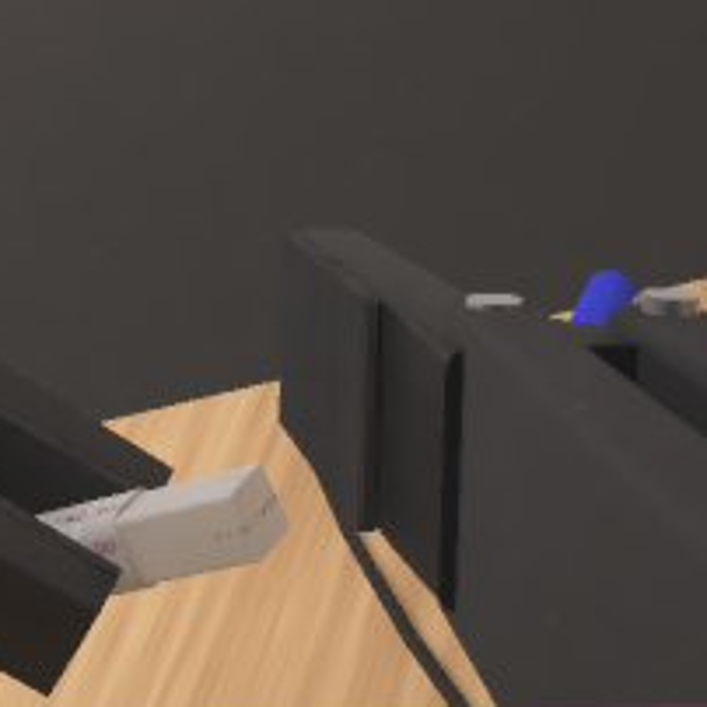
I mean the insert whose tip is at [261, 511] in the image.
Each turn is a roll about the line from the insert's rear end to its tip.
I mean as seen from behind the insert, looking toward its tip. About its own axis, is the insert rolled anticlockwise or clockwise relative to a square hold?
anticlockwise
